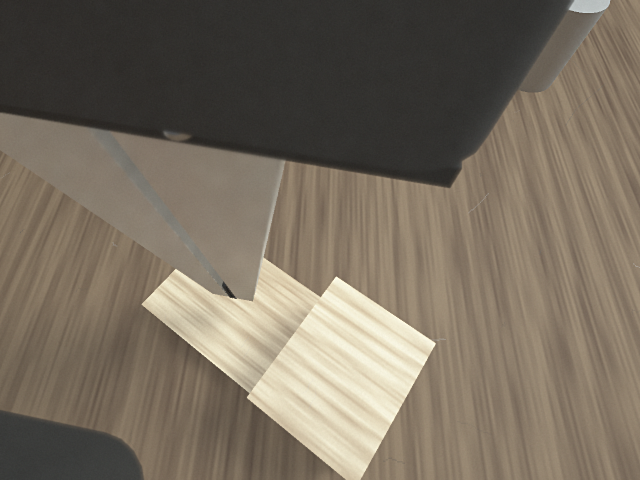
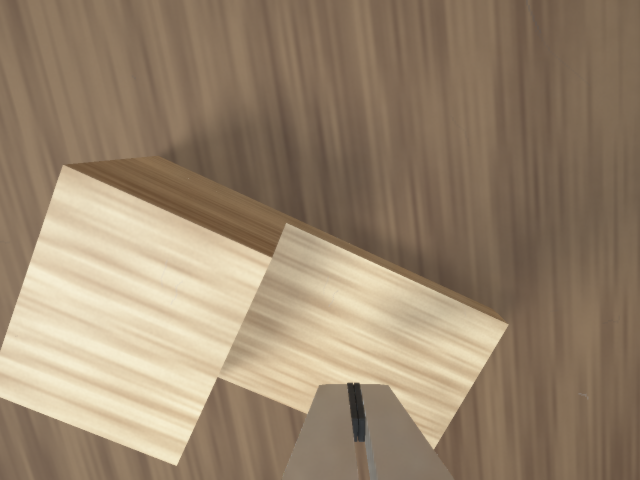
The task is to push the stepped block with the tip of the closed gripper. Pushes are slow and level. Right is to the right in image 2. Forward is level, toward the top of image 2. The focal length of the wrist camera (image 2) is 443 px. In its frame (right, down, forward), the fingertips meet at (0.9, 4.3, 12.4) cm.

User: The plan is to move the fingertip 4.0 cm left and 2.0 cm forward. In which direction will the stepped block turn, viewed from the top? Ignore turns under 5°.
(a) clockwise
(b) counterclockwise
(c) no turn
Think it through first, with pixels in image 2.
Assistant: The push goes from (353, 392) to (204, 324).
In image 2, it goes mostly left.
The center of mass is at (229, 305). Projected to the push's height, it's at (216, 330).
The push's line passes through the center of mass.
Pushing left, through the center of mass, slides it with almost no turn.
Answer: c
